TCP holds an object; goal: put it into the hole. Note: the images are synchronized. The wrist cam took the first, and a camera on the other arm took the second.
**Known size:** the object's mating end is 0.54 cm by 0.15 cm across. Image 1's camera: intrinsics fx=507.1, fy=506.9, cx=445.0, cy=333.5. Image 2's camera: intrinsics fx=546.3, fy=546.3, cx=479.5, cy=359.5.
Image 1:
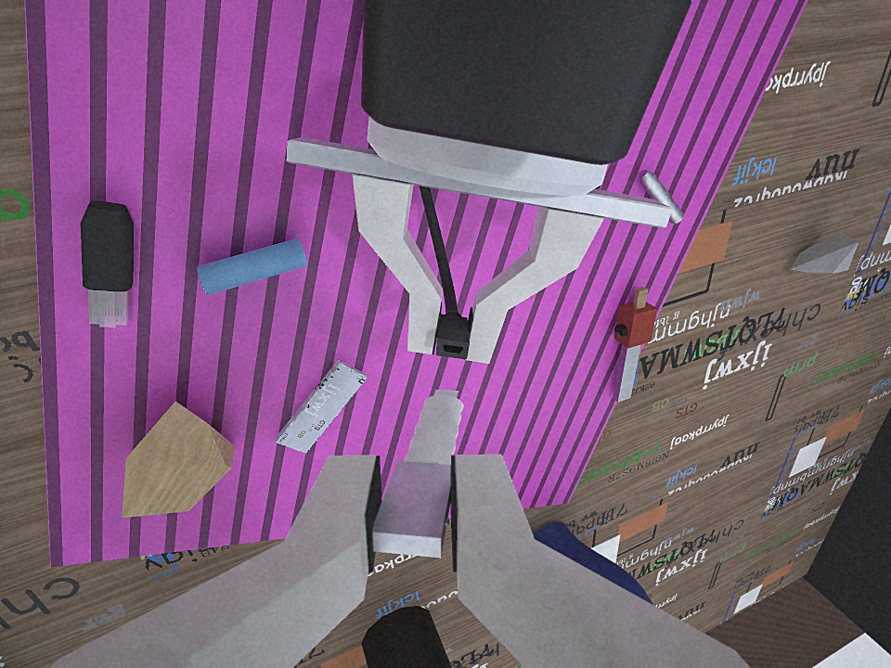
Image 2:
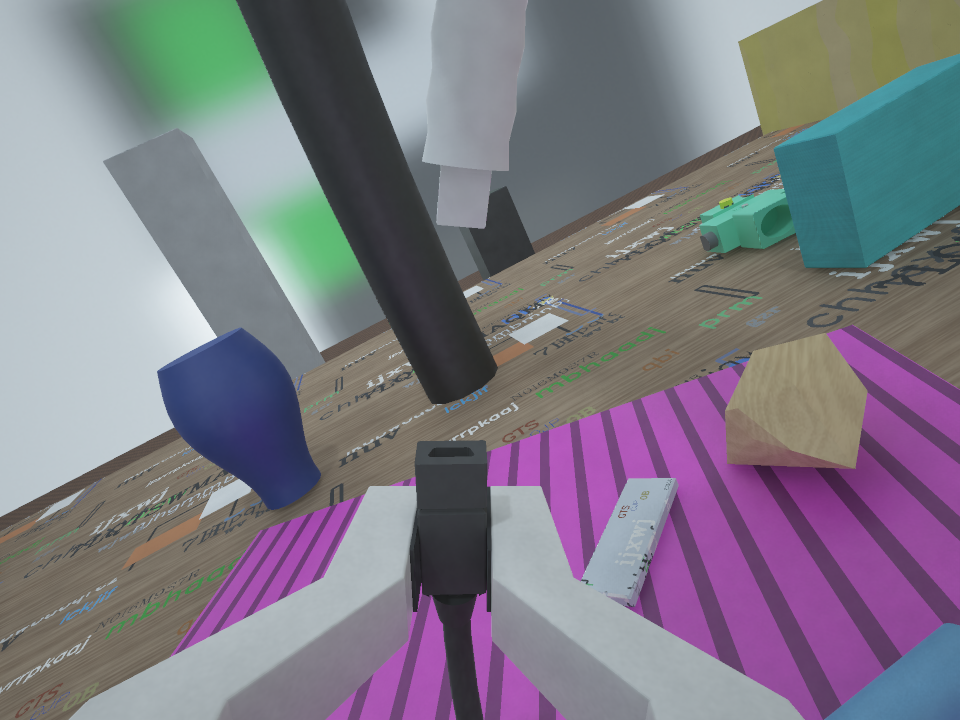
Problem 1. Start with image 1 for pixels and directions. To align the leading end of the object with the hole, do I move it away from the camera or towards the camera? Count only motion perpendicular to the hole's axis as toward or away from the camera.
Away

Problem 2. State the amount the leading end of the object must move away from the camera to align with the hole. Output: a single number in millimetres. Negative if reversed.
1.0

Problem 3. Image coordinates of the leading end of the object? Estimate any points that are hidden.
[446, 392]

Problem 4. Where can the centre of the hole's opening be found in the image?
[452, 349]

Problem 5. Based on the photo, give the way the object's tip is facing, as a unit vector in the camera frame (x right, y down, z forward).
[0.12, -0.34, 0.93]

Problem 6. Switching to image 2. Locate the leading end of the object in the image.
[460, 225]

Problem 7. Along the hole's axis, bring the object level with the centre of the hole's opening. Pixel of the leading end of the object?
[463, 455]

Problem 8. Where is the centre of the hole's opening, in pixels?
[451, 452]

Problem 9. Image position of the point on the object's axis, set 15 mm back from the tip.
[475, 70]

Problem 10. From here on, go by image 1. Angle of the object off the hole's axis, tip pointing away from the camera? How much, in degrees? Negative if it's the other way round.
1

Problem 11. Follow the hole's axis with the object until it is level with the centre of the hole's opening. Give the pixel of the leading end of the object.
[447, 346]

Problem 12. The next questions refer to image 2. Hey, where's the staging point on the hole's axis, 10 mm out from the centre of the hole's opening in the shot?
[449, 385]

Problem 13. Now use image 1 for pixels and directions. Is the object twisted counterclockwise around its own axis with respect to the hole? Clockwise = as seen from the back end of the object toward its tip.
Yes

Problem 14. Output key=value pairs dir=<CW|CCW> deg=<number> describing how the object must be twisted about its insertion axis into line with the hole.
dir=CW deg=8

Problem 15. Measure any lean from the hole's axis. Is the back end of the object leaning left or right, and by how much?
Left, 6°

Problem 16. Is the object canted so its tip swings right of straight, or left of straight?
Right

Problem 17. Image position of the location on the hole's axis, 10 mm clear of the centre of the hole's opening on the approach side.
[452, 362]

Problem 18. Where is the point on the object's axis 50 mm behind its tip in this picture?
[405, 544]

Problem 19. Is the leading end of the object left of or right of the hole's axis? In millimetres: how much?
Left, 1.5 mm

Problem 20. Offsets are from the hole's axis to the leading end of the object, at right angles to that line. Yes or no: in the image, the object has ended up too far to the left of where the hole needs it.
Yes

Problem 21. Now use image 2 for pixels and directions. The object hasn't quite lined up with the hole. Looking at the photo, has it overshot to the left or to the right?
It has overshot to the right.
